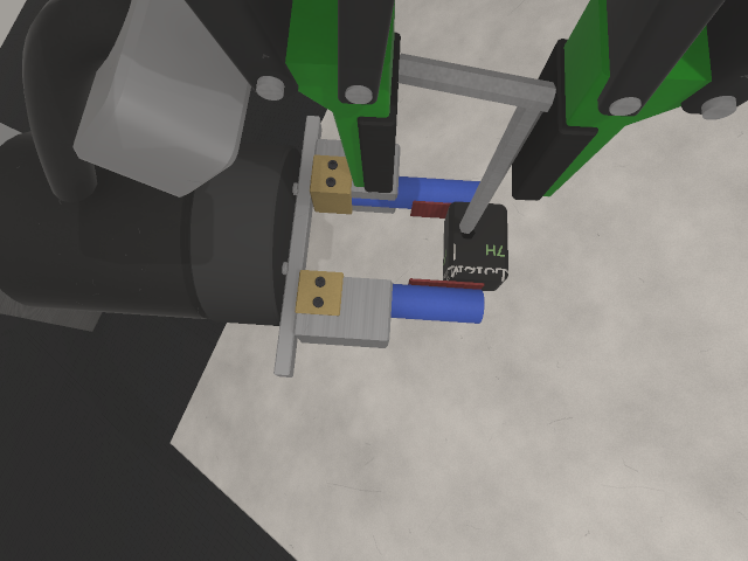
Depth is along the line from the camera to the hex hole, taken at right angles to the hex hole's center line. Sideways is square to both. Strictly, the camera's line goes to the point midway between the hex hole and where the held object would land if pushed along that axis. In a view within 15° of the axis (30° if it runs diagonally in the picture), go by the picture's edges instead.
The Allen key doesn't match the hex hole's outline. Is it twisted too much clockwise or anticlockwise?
clockwise

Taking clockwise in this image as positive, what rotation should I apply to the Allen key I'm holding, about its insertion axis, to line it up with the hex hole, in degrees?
-9.7°

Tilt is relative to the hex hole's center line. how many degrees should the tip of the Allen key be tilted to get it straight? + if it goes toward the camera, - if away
+5.0°

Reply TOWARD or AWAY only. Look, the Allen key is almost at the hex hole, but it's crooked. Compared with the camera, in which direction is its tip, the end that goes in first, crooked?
AWAY

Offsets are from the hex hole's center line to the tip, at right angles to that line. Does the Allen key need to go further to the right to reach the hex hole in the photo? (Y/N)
Y

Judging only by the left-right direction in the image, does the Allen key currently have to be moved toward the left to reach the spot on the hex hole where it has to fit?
No
